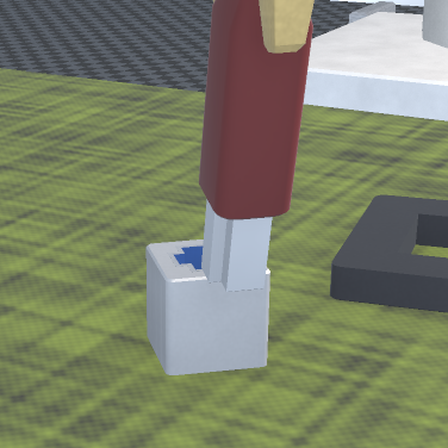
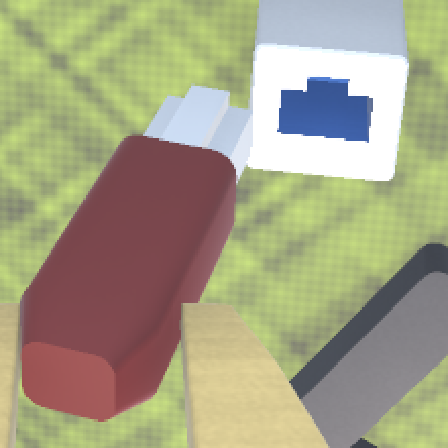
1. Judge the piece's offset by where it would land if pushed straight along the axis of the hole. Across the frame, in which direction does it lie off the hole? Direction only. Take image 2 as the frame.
left

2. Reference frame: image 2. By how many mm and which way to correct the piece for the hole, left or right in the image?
15 mm right

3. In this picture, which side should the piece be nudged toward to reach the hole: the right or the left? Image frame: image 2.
It should be nudged toward the right.

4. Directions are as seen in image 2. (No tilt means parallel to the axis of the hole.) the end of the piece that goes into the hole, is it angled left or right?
right

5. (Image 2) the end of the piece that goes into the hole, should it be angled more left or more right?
left

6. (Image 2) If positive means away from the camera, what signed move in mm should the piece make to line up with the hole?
-1 mm
